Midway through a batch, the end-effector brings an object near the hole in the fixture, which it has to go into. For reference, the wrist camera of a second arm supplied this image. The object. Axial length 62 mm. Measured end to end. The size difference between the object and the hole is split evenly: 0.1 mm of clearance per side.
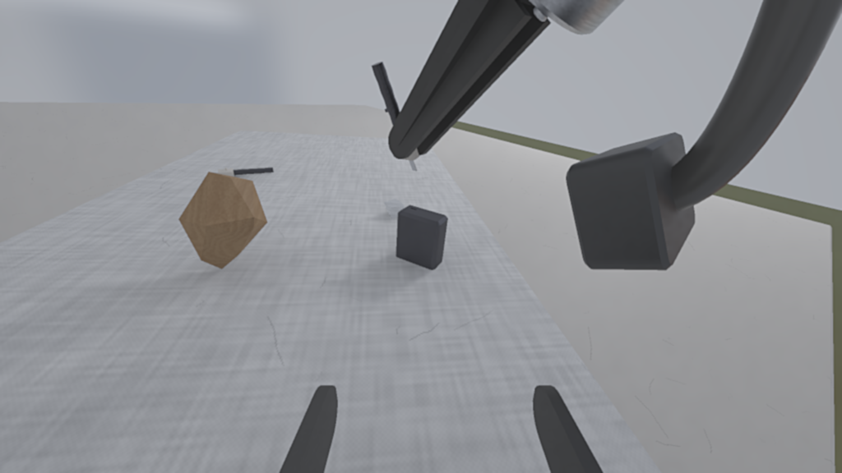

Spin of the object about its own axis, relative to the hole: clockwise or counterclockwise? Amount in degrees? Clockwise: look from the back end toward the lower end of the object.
Can't tell exactly from this view: somewhere between 33° clockwise and 36° counterclockwise. A closer look or another angle would help.

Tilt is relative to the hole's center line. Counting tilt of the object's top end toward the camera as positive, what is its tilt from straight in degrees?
10°

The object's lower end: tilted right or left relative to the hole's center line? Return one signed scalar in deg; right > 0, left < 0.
22

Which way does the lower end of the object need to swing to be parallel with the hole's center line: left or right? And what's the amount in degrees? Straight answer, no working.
Left, 22°

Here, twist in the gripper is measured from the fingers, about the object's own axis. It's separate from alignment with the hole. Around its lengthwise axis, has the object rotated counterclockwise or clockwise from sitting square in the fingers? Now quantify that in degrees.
Can't tell exactly from this view: probably between 49° clockwise and 21° counterclockwise. I'd look again from closer, or from another side.

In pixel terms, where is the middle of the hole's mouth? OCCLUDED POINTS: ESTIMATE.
(413, 208)

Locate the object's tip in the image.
(414, 170)

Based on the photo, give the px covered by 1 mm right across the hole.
1.5

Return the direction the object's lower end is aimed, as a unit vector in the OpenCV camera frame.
[0.30, 0.75, 0.59]

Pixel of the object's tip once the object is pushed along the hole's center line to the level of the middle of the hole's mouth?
(412, 207)
